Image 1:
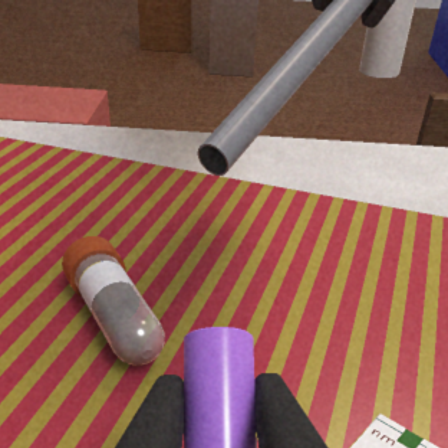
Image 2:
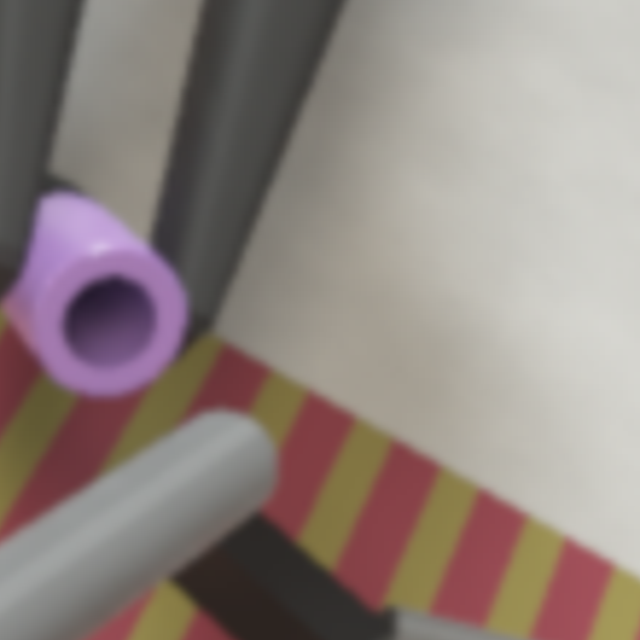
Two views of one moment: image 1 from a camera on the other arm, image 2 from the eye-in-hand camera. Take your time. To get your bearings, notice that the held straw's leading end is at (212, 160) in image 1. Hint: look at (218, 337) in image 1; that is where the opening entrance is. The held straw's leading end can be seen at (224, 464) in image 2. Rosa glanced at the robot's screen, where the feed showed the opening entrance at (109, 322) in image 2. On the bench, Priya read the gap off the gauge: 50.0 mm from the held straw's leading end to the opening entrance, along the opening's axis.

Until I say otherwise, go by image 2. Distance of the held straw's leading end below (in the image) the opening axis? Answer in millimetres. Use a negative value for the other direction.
1.4
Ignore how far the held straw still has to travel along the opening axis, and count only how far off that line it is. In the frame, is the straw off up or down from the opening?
down
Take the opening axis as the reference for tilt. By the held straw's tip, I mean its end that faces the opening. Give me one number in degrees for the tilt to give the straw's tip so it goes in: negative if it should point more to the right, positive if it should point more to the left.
+35°
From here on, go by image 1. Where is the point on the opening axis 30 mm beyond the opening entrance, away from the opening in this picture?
(216, 225)
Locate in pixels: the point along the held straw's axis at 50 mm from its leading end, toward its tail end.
(298, 63)
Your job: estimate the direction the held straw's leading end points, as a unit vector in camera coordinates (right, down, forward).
[-0.51, 0.74, -0.43]
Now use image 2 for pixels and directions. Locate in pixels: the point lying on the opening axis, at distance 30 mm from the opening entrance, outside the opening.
(172, 392)
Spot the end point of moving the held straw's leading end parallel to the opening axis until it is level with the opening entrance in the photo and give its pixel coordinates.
(109, 334)
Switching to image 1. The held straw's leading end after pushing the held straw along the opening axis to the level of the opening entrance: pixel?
(216, 339)
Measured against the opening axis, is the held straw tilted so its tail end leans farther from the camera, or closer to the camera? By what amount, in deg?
farther, 14°
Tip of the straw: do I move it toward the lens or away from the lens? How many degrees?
Away from the lens, 14°
